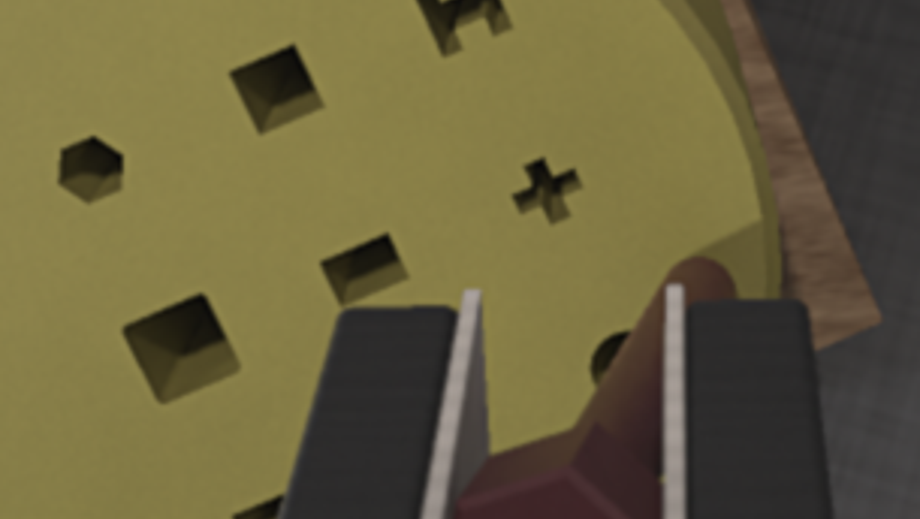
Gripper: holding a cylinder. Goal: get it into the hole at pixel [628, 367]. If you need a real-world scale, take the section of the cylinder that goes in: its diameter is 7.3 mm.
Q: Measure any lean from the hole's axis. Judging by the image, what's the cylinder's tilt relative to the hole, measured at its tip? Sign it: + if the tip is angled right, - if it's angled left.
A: 10°
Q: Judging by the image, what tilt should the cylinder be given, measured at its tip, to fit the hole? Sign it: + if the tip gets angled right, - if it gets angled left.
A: -10°
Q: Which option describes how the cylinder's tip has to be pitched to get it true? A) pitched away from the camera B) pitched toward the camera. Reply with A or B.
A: B
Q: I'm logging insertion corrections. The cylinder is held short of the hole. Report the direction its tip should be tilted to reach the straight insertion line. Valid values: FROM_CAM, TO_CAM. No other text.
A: TO_CAM
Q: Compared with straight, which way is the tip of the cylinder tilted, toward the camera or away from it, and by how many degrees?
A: Away from the camera, 11°
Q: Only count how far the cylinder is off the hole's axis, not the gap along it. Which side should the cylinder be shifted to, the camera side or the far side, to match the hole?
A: The far side, 7.2 mm.
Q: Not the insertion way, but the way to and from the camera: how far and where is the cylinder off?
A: 7.2 mm too close to the camera
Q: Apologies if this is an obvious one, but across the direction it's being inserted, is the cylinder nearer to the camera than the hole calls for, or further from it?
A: nearer
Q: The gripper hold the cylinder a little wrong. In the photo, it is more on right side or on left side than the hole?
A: Right side
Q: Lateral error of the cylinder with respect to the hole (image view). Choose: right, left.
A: Right
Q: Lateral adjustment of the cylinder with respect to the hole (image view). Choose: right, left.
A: Left
